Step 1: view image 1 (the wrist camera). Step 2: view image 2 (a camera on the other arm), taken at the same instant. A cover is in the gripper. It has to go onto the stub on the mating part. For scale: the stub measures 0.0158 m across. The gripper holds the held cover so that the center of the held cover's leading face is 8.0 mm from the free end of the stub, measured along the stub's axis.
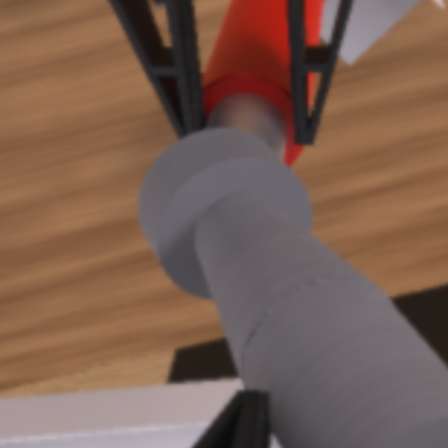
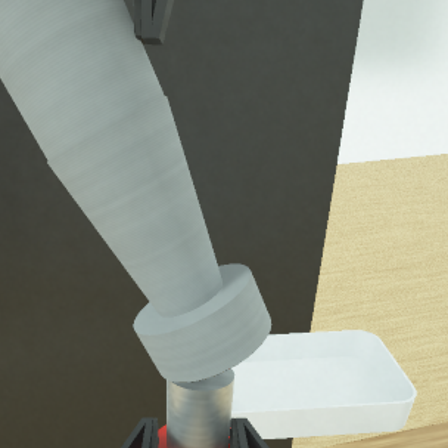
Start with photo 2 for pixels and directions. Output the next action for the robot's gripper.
Swing the cover's rear end 27 degrees right and 4 degrees farther from the camera, pivoting on its leading end. Move the cover 3 mm left and 1 mm farther from the camera. Then guide it straight on.
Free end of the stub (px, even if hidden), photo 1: (235, 181)
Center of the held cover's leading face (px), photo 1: (214, 199)
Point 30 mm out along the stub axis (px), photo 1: (210, 281)
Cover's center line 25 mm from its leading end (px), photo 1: (266, 271)
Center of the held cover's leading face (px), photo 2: (213, 344)
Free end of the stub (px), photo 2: (200, 373)
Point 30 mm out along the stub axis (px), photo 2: (206, 241)
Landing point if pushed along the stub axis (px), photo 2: (211, 375)
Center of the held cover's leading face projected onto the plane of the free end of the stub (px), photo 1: (220, 175)
